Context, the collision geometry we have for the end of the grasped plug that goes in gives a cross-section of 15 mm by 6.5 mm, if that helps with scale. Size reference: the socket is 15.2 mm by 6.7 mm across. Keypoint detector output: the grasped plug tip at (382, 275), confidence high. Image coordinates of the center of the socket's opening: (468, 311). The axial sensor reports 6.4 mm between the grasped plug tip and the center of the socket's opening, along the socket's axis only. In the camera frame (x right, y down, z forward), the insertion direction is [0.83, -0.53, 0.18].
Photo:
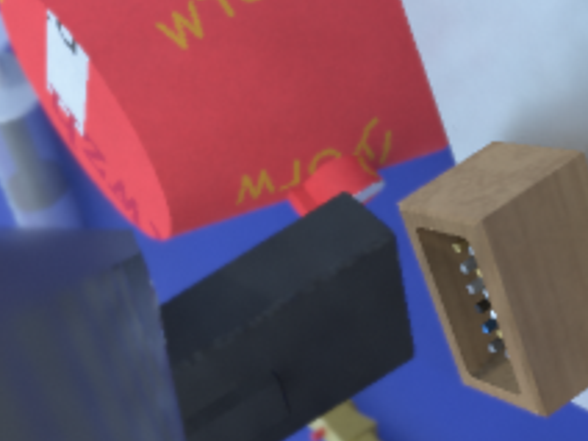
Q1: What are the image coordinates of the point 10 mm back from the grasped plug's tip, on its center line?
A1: (274, 344)
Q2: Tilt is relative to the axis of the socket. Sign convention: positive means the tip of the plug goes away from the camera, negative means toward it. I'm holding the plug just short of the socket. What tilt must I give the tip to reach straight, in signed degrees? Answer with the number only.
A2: 7
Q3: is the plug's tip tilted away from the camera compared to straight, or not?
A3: no
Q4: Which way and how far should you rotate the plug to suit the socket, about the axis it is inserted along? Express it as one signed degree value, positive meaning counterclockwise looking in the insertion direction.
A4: +24°
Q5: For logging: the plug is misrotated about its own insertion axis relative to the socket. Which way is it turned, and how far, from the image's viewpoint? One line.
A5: clockwise 24 degrees
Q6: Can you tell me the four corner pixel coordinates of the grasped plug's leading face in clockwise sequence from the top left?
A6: (344, 185), (397, 232), (418, 359), (370, 312)
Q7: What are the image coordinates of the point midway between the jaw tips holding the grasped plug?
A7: (157, 400)
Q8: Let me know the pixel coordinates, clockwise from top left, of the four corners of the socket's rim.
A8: (413, 225), (468, 238), (523, 397), (468, 375)
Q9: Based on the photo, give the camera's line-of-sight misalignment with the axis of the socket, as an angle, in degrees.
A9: 63
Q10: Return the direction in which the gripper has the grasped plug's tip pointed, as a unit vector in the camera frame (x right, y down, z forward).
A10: [0.85, -0.53, 0.06]
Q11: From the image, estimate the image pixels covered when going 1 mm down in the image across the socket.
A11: 12.4
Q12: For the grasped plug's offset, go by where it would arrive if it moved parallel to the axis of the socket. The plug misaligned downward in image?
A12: No
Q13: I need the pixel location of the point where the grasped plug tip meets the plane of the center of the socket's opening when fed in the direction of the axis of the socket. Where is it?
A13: (446, 233)
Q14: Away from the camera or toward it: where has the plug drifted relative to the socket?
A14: Toward it
